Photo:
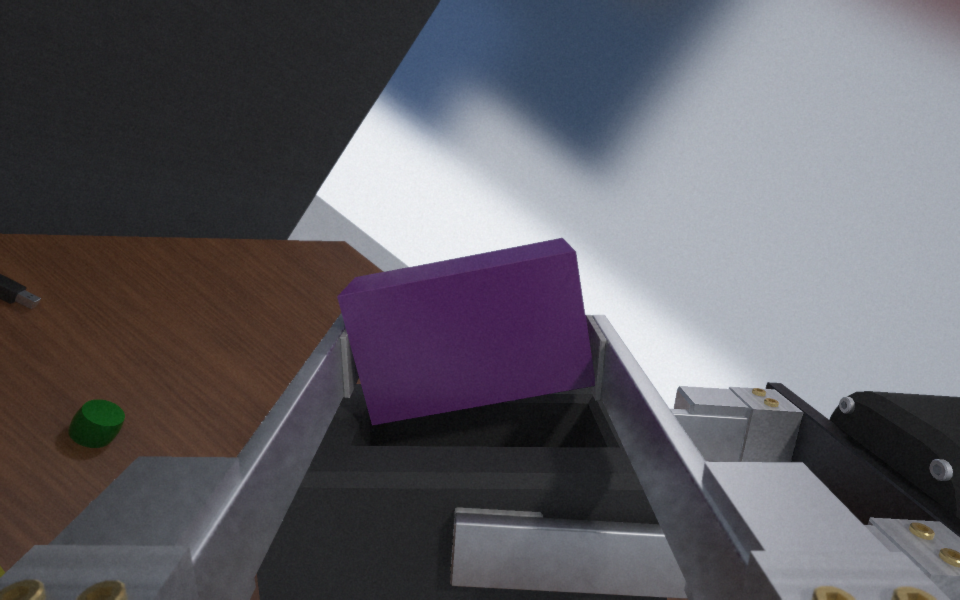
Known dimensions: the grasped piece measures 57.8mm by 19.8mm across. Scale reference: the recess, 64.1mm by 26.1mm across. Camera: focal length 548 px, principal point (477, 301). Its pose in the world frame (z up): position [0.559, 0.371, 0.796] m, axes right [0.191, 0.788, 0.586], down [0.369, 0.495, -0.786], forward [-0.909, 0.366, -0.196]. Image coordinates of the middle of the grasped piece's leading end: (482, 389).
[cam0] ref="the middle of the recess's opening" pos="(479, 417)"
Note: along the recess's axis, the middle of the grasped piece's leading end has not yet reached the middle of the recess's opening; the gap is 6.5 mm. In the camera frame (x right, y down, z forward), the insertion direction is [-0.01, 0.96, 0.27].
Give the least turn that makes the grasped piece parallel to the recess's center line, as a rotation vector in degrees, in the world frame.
[-11, 3, 0]
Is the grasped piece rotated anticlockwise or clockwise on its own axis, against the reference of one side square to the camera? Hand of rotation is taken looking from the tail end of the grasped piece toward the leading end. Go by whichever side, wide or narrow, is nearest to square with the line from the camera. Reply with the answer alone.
Clockwise
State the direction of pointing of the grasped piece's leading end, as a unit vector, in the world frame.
[0.15, 0.72, -0.68]
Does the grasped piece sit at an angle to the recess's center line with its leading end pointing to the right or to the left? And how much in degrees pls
Right, 12°
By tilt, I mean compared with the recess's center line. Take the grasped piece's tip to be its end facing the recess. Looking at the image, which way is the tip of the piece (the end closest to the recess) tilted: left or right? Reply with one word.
right
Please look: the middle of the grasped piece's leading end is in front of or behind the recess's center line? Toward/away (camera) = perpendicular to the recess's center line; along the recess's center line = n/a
Behind
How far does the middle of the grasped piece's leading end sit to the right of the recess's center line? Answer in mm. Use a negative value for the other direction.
0.8
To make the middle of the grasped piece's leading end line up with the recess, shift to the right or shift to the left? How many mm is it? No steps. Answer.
Left, 0.8 mm
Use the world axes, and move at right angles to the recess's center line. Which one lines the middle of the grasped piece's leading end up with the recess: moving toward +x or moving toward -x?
+x
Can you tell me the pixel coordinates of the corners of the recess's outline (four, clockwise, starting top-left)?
(368, 395), (588, 397), (609, 443), (348, 441)
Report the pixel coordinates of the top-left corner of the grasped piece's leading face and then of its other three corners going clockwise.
(384, 392), (581, 357), (596, 386), (372, 426)
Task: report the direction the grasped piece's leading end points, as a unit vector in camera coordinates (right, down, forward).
[0.19, 0.95, 0.26]
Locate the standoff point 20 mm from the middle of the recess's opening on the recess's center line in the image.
(480, 347)
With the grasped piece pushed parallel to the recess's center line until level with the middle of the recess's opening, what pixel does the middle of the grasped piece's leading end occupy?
(482, 411)
